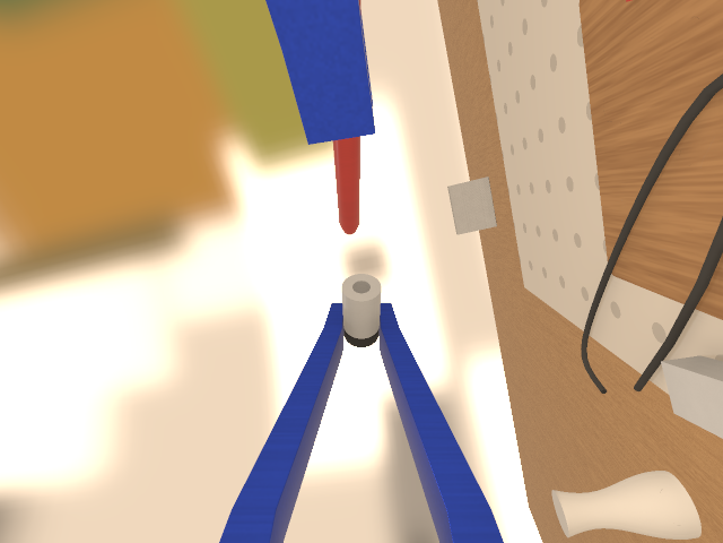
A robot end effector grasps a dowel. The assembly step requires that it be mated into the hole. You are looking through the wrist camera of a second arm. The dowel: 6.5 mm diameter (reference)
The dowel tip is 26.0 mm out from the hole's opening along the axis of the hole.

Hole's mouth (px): (361, 286)
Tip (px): (349, 229)
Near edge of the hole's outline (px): (361, 293)
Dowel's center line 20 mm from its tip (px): (348, 186)
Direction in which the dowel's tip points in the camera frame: [-0.01, 0.49, 0.87]
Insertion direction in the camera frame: [0.00, 0.75, 0.66]
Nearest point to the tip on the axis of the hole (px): (361, 228)
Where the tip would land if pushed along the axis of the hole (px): (351, 287)
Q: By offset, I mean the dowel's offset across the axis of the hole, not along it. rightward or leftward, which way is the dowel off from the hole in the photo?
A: leftward
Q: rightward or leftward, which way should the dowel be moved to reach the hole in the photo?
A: rightward
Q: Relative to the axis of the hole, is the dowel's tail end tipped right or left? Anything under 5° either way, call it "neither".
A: neither
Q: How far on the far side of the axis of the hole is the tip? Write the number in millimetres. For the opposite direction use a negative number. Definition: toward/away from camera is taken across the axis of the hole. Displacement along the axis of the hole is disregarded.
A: 0.0
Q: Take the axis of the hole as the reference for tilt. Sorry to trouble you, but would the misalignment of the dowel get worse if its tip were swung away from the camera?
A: Yes
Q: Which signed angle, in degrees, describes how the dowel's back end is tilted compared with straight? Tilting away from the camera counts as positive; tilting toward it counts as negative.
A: -19.3°
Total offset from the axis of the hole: 3.8 mm
